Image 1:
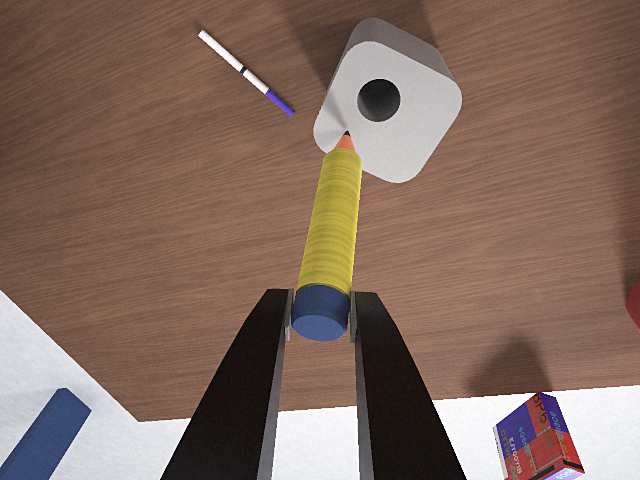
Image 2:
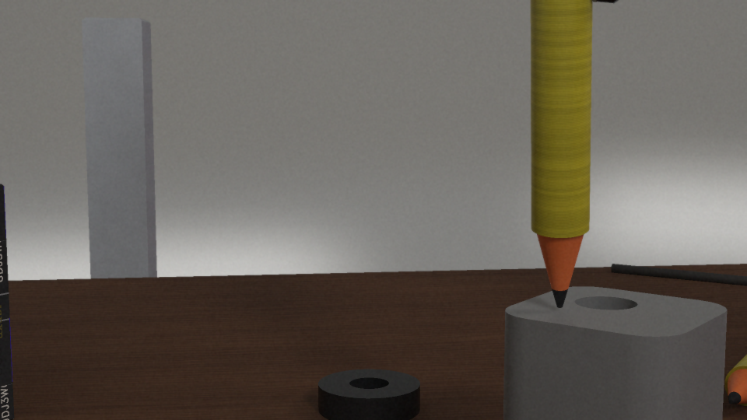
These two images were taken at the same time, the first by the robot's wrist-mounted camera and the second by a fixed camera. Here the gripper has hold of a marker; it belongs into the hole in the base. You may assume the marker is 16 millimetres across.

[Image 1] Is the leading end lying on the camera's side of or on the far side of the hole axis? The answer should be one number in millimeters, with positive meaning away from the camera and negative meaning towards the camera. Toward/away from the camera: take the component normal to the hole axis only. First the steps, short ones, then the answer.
Image 1: leading end at (347, 132), hole at (378, 101)
Image 2: leading end at (559, 306), hole at (605, 302)
Let g be the gap along the axis, d the offset away from image 1's camera, and s the offset to the right in image 1
s ≈ -11.9 mm
In image 1 it looks 12.7 mm out along the axis: 0.3 g + 0.95 d + 0.11 s = 12.7
In image 2 it looks -1.7 mm out along the axis: 0.98 g - 0.21 d - 0.01 s = -1.7
Solving: g = 1.2 mm, d = 14.4 mm
Answer: 14.4

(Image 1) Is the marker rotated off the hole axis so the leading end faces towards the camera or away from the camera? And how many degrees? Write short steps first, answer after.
If it were straight, the marker would be seen about 22° from end-on
It's seen about 33° from end-on
Its rear end leans 33 - 22 = 11° away from the camera, so its leading end points towards the camera
Answer: 11 degrees towards

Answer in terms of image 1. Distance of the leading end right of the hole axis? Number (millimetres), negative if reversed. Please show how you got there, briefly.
Leading end at (347, 132), hole at (378, 101)
Gap along the axis ≈ 1.3 mm
Pushed straight in, it lands at (347, 131)
Its miss has a component of 27.5 px left
Scale that way ≈ 2.32 px/mm
Offset = 27.5 / 2.32 = 11.9 mm
Answer: -11.9

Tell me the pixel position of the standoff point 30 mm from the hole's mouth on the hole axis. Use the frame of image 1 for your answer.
(378, 127)

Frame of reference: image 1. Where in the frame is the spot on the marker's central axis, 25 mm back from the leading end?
(342, 166)

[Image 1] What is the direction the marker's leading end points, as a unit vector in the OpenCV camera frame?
[0.14, -0.73, 0.67]

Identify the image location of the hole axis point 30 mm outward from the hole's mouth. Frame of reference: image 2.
(608, 201)

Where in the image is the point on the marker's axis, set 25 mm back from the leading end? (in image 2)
(560, 223)

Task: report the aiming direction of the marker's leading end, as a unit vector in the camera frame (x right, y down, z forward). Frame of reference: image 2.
[0.05, 0.95, 0.32]

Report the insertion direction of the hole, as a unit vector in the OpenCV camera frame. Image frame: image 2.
[0.00, 0.99, 0.14]

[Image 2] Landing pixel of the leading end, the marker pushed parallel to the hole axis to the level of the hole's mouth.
(559, 311)

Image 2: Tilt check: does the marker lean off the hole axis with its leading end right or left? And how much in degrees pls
1 degree right

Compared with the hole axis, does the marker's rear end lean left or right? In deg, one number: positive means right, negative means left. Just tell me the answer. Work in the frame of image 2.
-1
